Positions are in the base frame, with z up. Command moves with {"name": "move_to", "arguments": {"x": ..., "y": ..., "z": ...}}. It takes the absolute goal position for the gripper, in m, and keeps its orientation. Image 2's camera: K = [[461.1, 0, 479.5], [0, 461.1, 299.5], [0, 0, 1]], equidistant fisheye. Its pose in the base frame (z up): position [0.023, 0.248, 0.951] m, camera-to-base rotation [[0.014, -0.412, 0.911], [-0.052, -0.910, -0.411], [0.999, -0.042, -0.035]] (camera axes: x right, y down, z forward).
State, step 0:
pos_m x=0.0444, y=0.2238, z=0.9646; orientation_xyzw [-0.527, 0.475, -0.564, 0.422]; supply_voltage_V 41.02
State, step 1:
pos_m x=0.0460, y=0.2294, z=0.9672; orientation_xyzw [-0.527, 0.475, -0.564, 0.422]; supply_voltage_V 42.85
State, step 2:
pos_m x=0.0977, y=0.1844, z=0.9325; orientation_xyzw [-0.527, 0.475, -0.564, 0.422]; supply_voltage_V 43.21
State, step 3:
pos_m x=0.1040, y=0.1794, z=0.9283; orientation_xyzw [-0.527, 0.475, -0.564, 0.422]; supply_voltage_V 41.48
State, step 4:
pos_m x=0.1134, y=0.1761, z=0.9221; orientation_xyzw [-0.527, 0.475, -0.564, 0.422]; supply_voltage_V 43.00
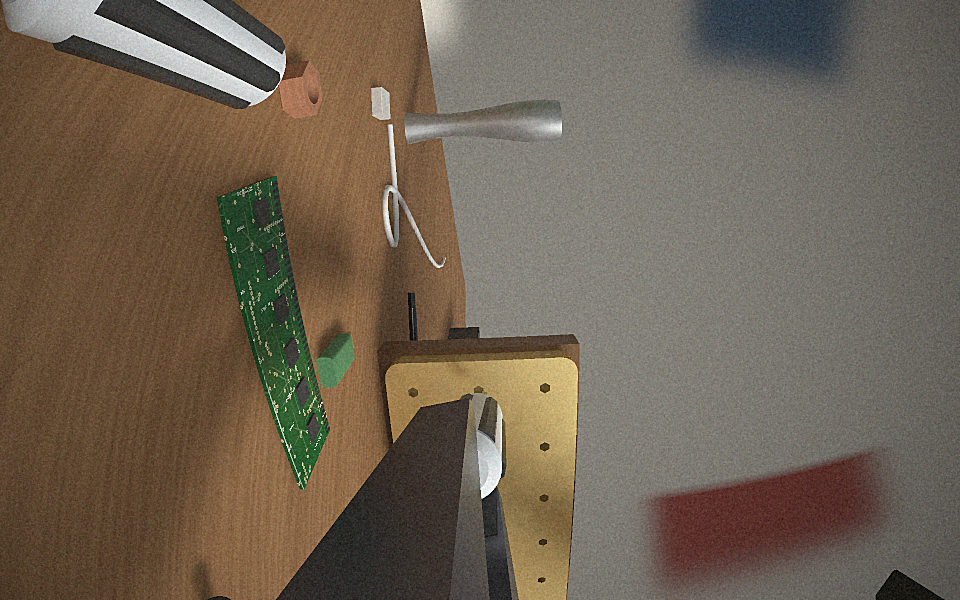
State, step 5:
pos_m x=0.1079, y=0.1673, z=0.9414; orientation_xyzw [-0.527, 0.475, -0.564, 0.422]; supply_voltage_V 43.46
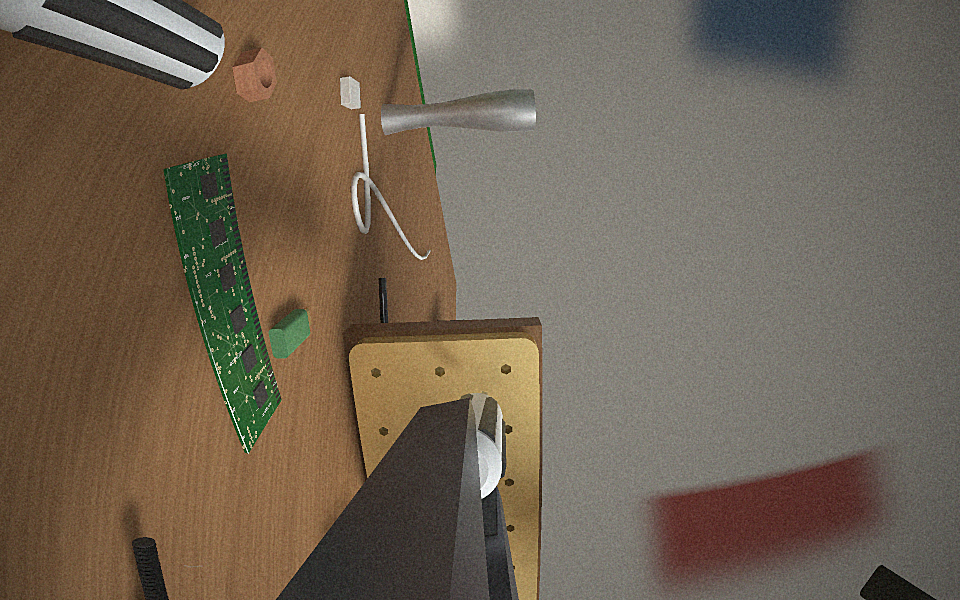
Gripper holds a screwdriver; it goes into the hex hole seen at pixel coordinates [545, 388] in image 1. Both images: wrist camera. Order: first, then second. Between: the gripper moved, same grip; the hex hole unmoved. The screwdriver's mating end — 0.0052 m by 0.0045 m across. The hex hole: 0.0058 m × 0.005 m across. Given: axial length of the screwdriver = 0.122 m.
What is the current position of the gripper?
x=0.1079, y=0.1673, z=0.9414
